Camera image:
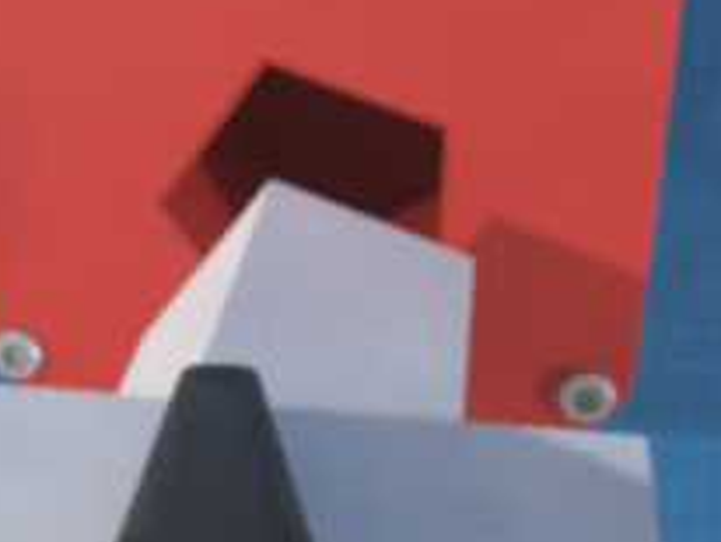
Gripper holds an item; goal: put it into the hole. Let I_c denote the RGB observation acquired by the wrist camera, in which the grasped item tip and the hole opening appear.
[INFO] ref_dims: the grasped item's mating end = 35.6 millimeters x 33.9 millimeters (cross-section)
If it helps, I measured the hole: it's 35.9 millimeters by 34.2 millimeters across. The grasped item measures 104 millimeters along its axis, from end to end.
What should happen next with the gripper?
Tilt the item's back end 2° left and 3° away from the camera, pivoting on its leading end. Shift the item 6.4 mm left. Then slide it straight in.
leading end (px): (319, 348)
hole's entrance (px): (312, 217)
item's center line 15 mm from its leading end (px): (304, 406)
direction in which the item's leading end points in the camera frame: [0.15, -0.51, 0.84]
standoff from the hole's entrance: 33.1 mm
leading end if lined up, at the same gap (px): (263, 326)
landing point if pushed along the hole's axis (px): (361, 237)
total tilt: 4°
